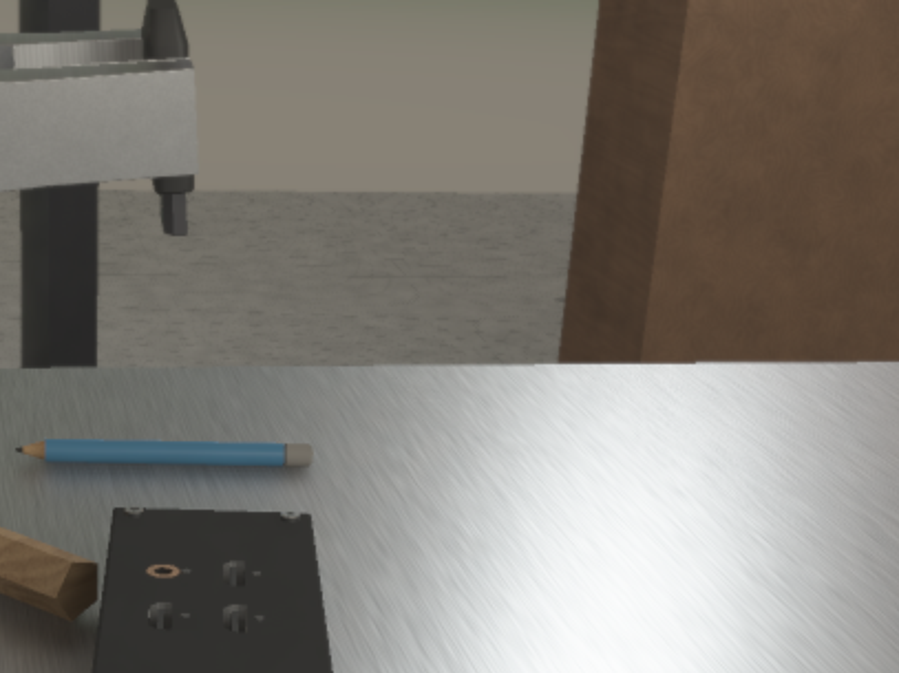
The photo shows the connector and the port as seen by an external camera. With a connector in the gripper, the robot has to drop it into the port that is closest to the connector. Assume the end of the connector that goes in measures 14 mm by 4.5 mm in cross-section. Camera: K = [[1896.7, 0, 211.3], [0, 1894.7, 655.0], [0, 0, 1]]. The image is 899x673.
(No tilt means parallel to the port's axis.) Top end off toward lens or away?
toward

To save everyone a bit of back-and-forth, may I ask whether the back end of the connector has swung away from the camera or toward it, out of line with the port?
Toward

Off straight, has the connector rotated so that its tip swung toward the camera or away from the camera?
Away from the camera

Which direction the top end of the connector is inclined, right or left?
It is inclined to the left.

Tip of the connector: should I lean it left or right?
Left.

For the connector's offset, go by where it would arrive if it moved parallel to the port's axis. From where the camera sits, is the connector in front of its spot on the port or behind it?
in front

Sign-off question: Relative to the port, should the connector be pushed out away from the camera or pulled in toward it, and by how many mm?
Out away from the camera, 3.5 mm
